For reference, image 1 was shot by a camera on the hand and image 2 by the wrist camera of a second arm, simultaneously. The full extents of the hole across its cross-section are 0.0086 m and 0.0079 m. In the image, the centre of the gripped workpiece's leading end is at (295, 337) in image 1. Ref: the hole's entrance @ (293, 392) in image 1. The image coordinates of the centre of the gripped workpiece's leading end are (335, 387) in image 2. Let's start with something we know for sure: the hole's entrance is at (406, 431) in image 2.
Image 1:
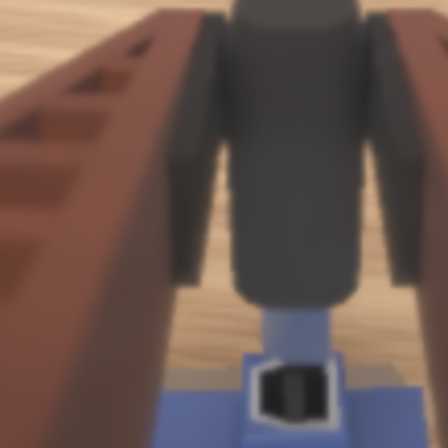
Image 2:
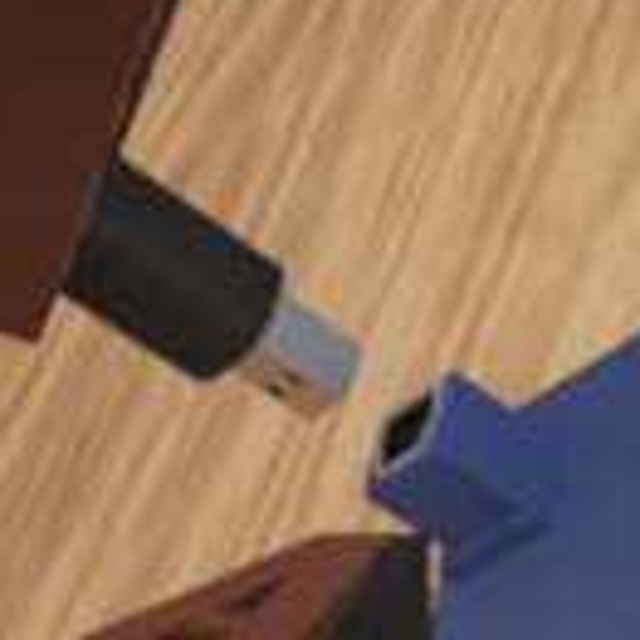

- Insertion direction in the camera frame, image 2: [0.69, 0.52, 0.51]
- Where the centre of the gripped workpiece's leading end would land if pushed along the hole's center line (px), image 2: (402, 431)

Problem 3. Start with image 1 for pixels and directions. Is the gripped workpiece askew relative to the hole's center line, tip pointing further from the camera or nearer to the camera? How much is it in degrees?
Nearer, 1°
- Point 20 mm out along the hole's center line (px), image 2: (259, 333)

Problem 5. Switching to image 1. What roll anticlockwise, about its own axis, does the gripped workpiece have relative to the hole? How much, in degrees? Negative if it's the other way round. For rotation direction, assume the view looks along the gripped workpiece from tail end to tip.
-1

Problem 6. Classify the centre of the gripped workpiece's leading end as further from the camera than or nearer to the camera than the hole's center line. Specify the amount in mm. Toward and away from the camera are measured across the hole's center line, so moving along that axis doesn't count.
Further, 0.8 mm
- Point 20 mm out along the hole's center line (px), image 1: (291, 281)
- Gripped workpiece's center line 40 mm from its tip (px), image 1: (295, 55)
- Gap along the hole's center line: 9.4 mm
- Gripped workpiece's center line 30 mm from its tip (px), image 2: (97, 230)
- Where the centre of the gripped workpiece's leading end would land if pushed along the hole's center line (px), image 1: (297, 386)
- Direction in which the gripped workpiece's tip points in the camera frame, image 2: [0.70, 0.52, 0.49]

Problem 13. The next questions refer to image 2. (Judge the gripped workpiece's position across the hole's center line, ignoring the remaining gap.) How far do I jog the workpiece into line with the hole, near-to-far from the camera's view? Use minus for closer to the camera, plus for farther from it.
-0.8 mm

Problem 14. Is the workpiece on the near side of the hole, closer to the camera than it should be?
No
